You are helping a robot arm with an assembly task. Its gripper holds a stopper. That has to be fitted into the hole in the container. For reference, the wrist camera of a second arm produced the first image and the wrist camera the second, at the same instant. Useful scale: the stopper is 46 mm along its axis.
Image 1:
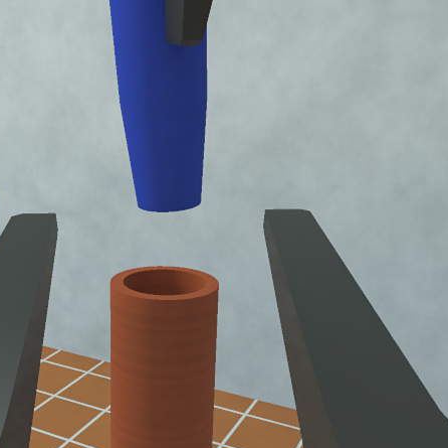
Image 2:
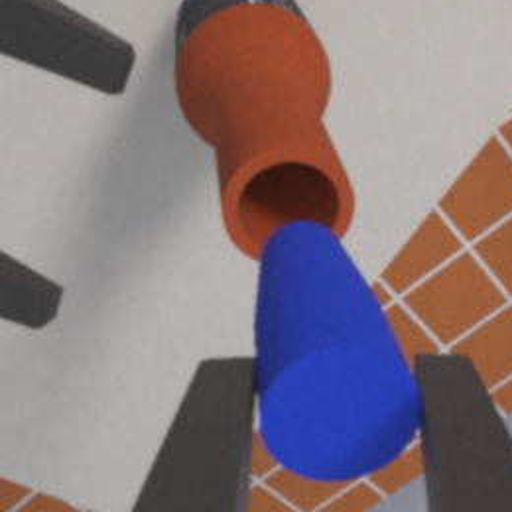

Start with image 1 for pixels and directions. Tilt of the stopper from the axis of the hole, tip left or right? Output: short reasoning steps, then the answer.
Tip at (169, 203)
30 mm back along its center line: (161, 63)
If it were straight, that would be at (172, 63)
The difference has a component of 10.7 px left
At about 4.78 px/mm, that's 10.7 / 4.78 = 2.2 mm
Its tail end leans asin(2.2 / 30) = 4° that way, so its tip points right
Answer: Right

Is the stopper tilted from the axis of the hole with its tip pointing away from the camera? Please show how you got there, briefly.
If it were straight, the stopper would be seen about 79° from end-on
It's seen about 75° from end-on
Its tail end leans 79 - 75 = 4° toward the camera, so its tip points away from the camera
Answer: Yes

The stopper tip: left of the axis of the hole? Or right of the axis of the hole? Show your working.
Tip at (169, 203), hole at (164, 281)
Gap along the axis ≈ 18.1 mm
Pushed straight in, it lands at (167, 281)
Its miss has a component of 3.2 px right
Scale that way ≈ 4.37 px/mm
Offset = 3.2 / 4.37 = 0.7 mm
Answer: Right

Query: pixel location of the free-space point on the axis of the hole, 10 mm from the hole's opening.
(165, 239)

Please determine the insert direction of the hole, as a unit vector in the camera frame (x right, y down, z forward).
[-0.01, 0.97, 0.25]

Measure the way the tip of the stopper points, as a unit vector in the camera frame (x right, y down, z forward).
[0.07, 0.95, 0.31]

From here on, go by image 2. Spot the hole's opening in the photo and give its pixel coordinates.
(288, 208)

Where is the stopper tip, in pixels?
(302, 260)

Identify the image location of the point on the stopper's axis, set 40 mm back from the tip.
(335, 392)

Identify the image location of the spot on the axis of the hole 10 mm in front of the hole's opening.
(295, 233)

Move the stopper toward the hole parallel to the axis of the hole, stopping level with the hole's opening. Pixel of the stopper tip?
(289, 212)
